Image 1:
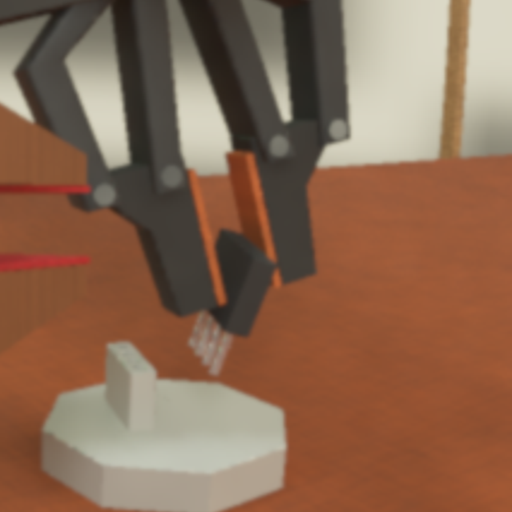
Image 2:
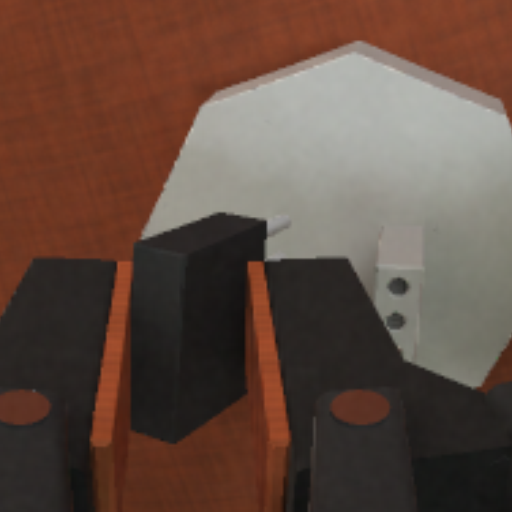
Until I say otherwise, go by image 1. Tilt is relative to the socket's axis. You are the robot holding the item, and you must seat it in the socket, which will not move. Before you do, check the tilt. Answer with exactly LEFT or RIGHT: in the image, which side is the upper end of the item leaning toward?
RIGHT

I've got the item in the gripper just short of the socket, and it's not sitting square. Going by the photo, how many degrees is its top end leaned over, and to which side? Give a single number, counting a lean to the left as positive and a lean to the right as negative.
-18°

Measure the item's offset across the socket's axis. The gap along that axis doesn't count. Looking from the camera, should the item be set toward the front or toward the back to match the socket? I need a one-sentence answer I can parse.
It should be set toward the back.

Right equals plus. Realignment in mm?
-16.8 mm
